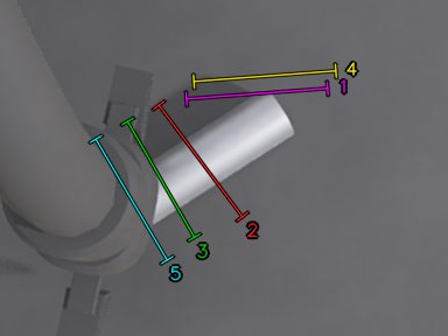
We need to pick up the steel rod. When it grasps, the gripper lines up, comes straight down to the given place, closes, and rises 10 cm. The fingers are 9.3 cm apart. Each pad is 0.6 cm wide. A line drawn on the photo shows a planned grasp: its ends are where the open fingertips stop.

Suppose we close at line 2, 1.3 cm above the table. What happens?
It's held firmly, and lifts cleanly.
